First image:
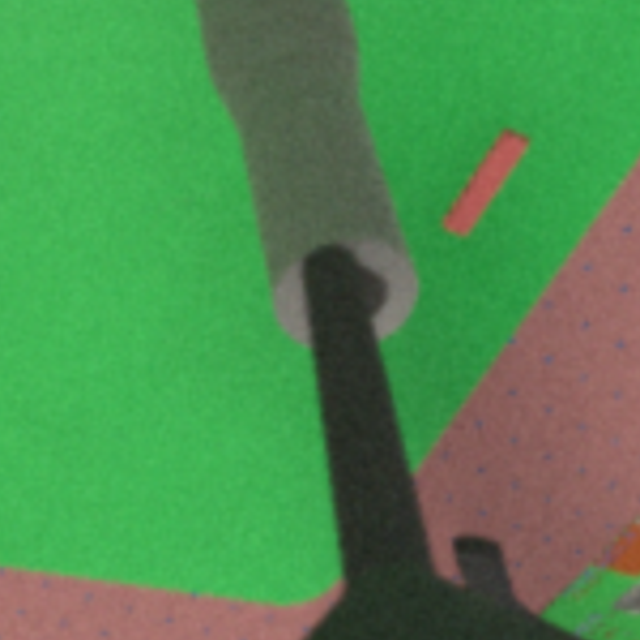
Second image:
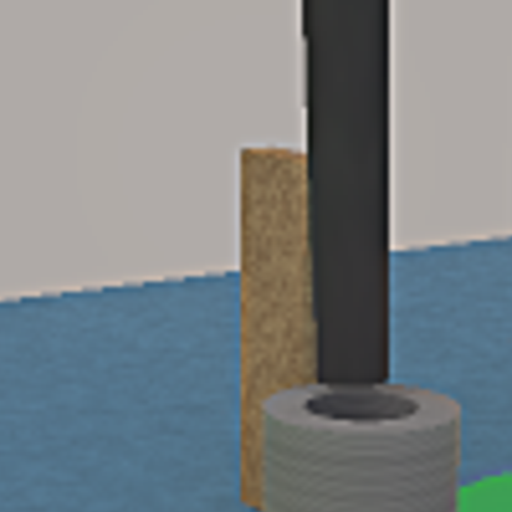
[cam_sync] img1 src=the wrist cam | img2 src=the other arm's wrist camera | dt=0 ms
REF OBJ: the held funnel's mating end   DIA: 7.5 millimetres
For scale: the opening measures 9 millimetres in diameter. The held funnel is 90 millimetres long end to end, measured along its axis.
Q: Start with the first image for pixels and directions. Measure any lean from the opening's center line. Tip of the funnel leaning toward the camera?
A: No

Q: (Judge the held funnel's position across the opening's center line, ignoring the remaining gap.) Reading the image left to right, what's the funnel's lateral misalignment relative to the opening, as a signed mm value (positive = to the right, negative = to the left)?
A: -0.9 mm

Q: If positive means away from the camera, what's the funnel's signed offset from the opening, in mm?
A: -5.1 mm

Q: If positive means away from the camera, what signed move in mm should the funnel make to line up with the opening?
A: +5.1 mm

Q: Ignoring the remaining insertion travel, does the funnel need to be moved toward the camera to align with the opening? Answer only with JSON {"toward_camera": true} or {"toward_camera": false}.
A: {"toward_camera": false}

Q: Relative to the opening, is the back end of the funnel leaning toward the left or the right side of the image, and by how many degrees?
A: Toward the left side, 2 degrees

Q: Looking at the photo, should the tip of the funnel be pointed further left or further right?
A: It should be pointed further left.

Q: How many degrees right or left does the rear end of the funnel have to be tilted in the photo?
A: 2° right.
